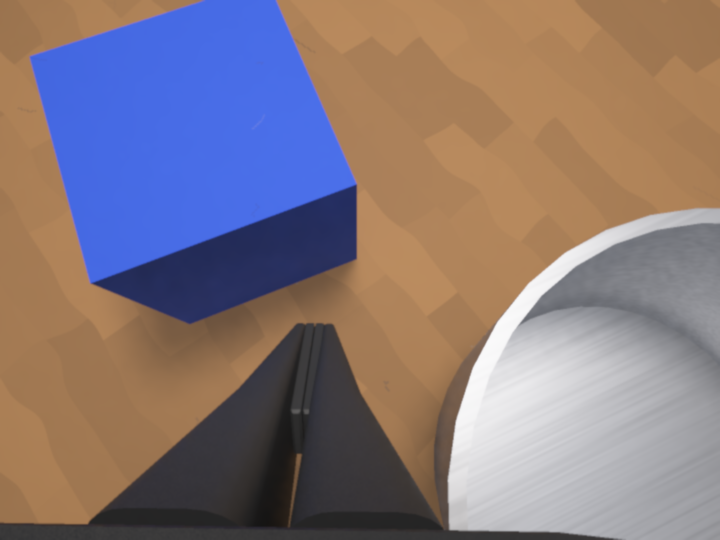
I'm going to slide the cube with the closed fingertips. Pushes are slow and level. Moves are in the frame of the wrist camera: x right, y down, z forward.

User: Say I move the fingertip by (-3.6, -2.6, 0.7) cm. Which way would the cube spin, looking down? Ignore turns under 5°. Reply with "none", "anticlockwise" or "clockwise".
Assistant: clockwise
